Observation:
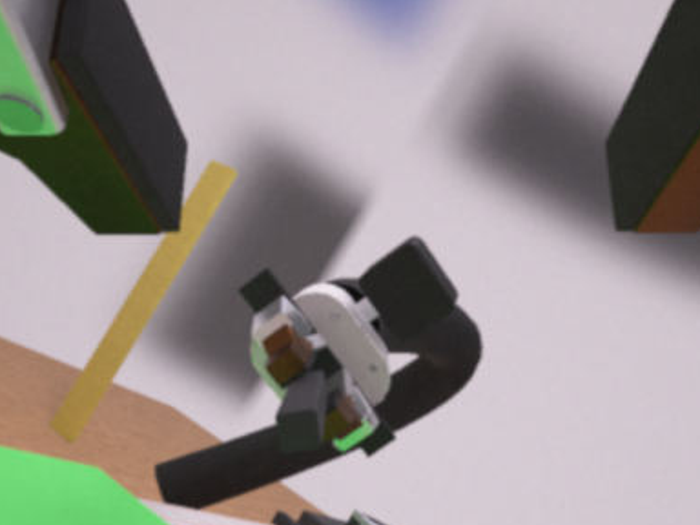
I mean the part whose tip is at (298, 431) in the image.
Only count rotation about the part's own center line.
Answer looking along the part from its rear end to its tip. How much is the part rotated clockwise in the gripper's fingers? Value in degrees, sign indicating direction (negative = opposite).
-28
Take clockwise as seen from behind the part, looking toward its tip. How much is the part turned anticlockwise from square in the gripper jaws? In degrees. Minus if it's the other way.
+28
